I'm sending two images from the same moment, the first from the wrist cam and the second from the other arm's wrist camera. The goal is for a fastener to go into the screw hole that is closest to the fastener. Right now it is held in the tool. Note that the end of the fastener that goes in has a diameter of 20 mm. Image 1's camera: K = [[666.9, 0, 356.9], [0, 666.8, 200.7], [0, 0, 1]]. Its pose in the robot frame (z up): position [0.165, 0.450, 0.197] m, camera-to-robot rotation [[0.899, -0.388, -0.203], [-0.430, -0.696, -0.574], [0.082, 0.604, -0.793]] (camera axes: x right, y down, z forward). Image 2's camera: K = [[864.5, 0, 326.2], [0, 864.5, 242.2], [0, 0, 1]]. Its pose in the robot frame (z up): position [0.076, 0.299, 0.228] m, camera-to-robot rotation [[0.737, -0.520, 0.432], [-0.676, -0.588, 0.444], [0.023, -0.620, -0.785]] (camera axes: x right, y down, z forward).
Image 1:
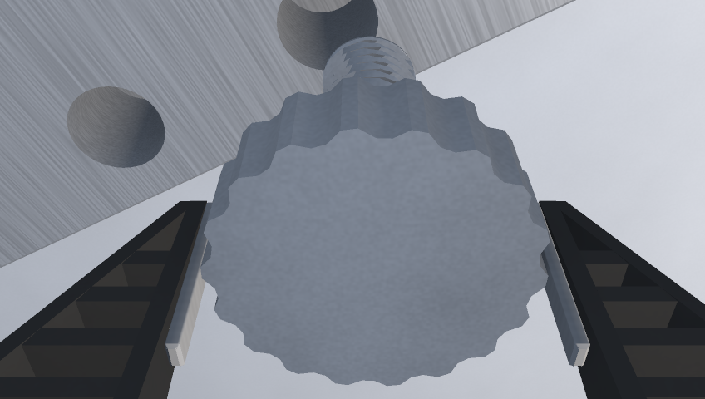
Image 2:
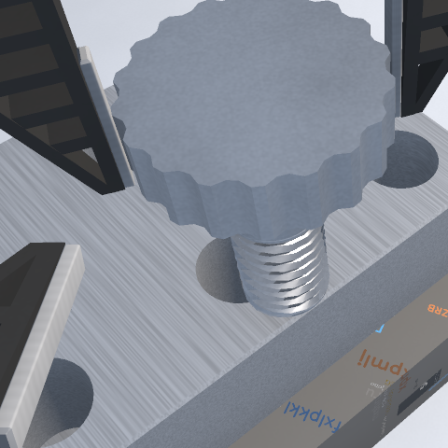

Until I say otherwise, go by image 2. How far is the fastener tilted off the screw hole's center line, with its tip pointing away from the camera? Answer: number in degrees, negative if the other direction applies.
1
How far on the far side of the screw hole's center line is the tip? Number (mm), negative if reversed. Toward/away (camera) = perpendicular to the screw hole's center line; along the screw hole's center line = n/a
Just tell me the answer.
-9
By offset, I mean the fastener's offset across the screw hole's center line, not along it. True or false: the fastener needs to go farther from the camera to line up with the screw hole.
True
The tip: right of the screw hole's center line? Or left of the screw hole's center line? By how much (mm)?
10 mm right
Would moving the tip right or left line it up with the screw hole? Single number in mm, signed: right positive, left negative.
-10
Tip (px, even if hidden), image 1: (368, 78)
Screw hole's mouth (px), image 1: (327, 24)
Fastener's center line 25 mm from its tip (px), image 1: (370, 141)
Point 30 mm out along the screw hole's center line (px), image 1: (335, 93)
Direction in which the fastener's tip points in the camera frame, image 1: [0.00, -0.60, 0.80]
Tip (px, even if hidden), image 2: (285, 282)
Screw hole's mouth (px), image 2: (240, 266)
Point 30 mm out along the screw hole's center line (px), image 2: (232, 179)
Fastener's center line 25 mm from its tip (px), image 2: (274, 212)
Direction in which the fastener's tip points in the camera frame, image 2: [0.06, 0.60, 0.80]
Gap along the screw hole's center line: 4 mm
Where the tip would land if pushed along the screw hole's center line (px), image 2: (286, 293)
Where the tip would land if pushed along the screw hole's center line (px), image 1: (366, 68)
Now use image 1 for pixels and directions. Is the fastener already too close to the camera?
No
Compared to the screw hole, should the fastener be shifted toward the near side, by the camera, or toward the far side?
Toward the near side, 12 mm.
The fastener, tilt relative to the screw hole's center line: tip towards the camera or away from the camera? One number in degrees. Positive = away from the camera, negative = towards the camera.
1
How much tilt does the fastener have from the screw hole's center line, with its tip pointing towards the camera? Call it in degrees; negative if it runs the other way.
-1
